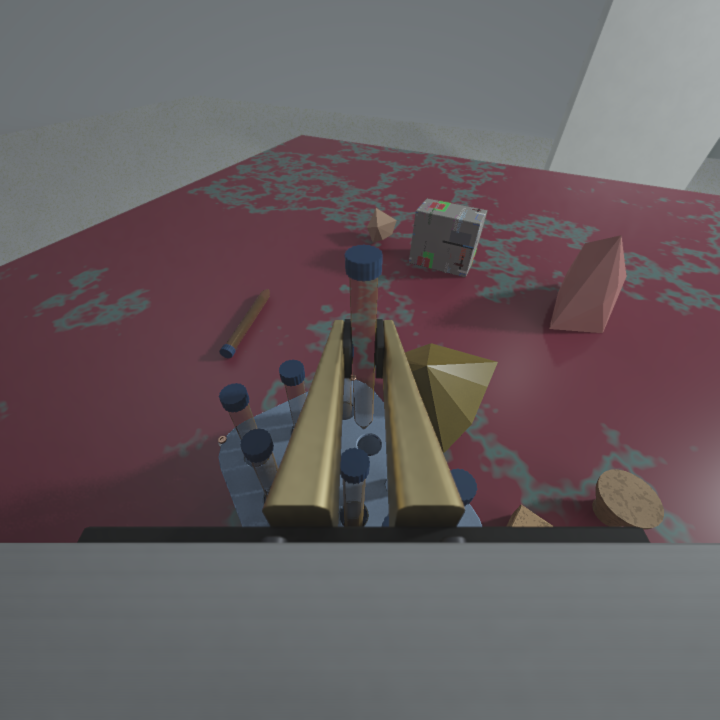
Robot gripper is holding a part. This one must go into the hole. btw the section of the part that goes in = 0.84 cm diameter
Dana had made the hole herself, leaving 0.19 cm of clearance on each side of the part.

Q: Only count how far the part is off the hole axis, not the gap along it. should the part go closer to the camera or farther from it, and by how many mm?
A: farther from the camera, 3.2 mm

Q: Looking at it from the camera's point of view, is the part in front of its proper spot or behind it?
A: front

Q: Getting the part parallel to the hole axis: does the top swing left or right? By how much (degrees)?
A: right, 1.5 deg

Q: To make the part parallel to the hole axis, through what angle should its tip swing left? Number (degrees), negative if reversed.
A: 1.5

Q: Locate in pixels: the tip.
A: (363, 427)

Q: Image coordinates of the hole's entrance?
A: (369, 444)

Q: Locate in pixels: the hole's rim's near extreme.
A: (368, 455)

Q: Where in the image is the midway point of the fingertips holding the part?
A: (363, 335)

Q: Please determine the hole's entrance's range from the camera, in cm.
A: 17.8 cm

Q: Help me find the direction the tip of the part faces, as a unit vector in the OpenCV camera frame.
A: [0.00, 0.71, 0.71]

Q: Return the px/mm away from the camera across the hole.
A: 1.8

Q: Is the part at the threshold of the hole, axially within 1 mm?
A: no

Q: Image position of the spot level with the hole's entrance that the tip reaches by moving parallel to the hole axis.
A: (362, 449)

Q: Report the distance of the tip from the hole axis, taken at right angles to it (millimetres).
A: 4.5 mm
